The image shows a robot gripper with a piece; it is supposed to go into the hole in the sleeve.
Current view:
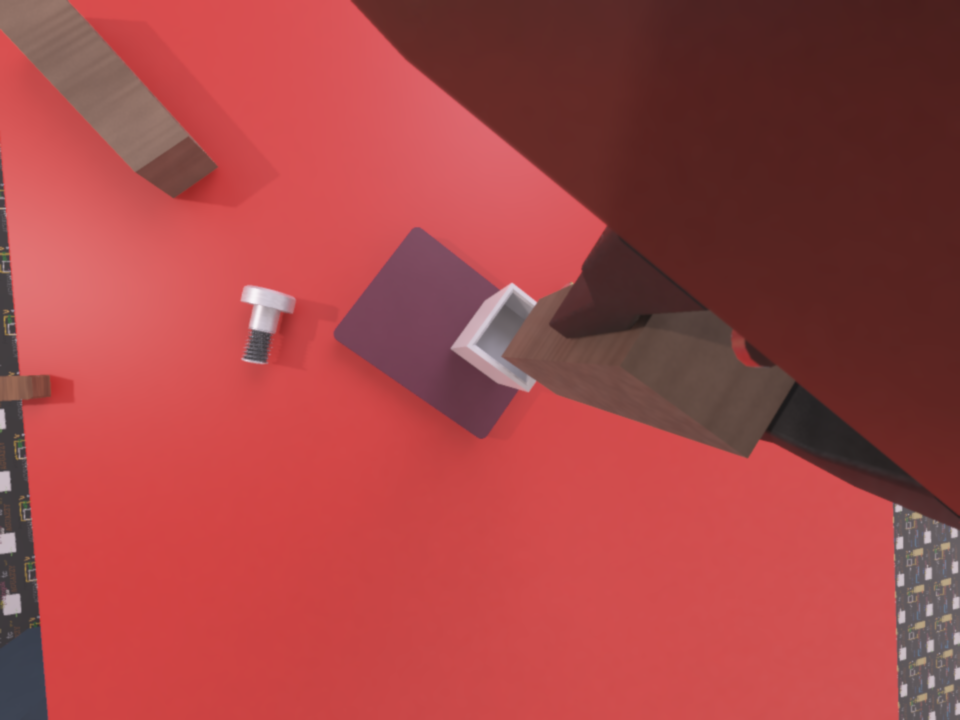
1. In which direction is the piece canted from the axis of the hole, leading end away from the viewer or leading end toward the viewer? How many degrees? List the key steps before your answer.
Leading end at (547, 347)
50 mm back along its center line: (613, 345)
If it were straight, that would be at (623, 342)
The difference has a component of 10.0 px toward the viewer
At about 3.56 px/mm, that's 10.0 / 3.56 = 2.8 mm
Its tail end leans asin(2.8 / 50) = 3° that way, so its leading end points away from the viewer
So: 3° away
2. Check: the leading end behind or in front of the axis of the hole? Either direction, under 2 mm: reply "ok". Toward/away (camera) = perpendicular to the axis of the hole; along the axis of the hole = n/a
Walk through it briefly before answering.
Leading end at (547, 347), hole at (520, 337)
Gap along the axis ≈ 11.6 mm
Pushed straight in, it lands at (537, 347)
Its miss has a component of 15.9 px away from the viewer
Scale that way ≈ 2.29 px/mm
Offset = 15.9 / 2.29 = 6.9 mm
So: Behind
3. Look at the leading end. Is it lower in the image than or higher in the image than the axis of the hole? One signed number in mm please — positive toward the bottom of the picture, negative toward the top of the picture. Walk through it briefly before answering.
Leading end at (547, 347), hole at (520, 337)
Gap along the axis ≈ 11.6 mm
Pushed straight in, it lands at (537, 347)
Its miss has a component of 11.7 px toward the bottom of the picture
Scale that way ≈ 2.4 px/mm
Offset = 11.7 / 2.4 = 4.9 mm
So: 4.9
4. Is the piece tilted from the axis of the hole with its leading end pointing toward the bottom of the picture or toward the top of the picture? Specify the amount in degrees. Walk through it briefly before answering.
Leading end at (547, 347)
50 mm back along its center line: (613, 345)
If it were straight, that would be at (623, 342)
The difference has a component of 1.7 px toward the bottom of the picture
At about 3.93 px/mm, that's 1.7 / 3.93 = 0.4 mm
Its tail end leans asin(0.4 / 50) = 0° that way
So: 0°
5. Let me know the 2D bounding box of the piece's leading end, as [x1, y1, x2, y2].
[500, 298, 593, 394]
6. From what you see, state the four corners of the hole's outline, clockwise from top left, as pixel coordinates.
(513, 291), (563, 331), (527, 383), (475, 344)
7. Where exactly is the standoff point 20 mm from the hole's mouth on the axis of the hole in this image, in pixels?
(537, 335)
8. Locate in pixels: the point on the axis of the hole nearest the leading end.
(529, 336)
